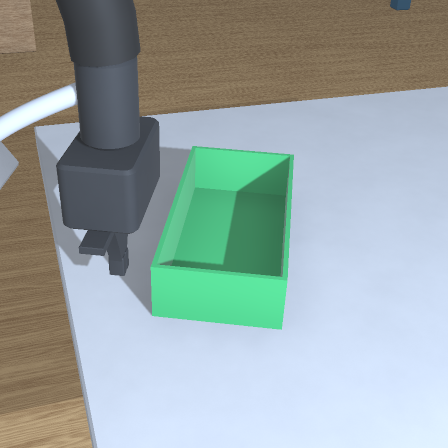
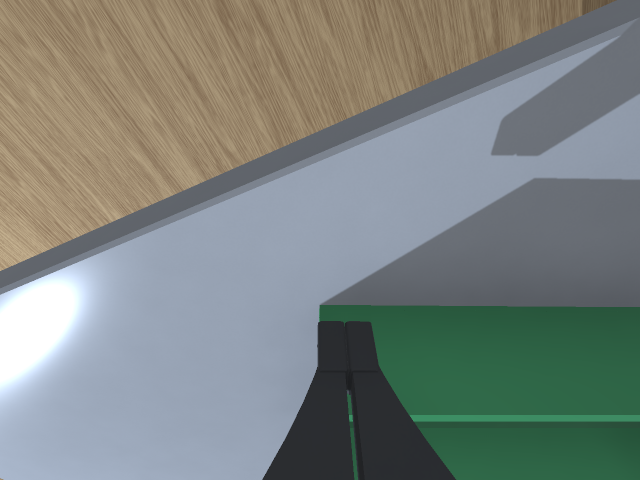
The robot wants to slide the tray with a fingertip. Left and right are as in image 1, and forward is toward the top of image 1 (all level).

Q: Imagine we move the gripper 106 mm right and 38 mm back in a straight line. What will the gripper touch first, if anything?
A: The tray
